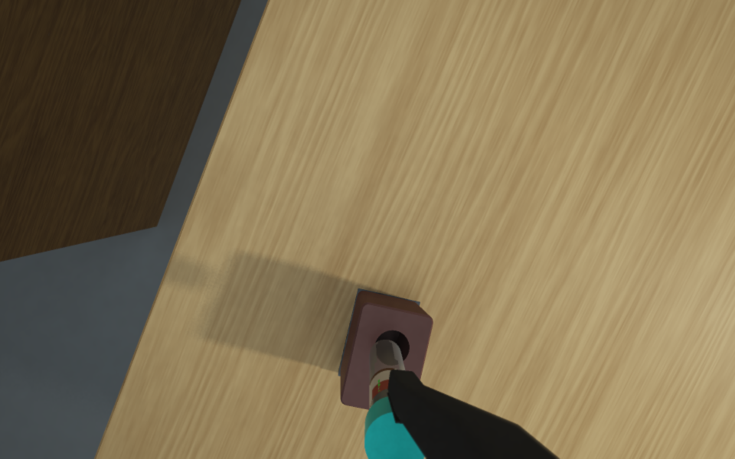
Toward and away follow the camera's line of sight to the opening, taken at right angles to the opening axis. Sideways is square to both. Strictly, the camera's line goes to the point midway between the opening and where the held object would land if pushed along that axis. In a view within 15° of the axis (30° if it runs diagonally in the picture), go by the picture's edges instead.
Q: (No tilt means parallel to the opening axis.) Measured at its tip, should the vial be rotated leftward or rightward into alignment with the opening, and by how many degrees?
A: Leftward, 4°
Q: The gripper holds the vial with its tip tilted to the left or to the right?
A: The tip is tilted to the right.
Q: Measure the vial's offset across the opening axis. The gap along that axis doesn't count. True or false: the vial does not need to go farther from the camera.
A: False
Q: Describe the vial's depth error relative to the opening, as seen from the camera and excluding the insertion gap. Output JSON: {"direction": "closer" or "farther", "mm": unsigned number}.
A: {"direction": "closer", "mm": 2.8}
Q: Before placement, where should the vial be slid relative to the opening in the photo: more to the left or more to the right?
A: It should be slid more to the right.
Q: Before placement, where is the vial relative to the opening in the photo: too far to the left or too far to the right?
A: It's too far to the left.
